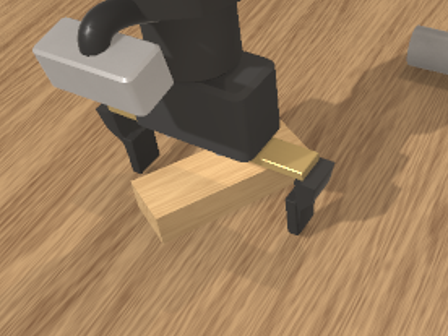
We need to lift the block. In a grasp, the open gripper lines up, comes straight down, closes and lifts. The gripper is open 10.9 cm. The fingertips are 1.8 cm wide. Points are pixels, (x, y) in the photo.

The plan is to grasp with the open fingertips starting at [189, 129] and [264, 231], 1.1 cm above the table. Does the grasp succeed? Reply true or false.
true
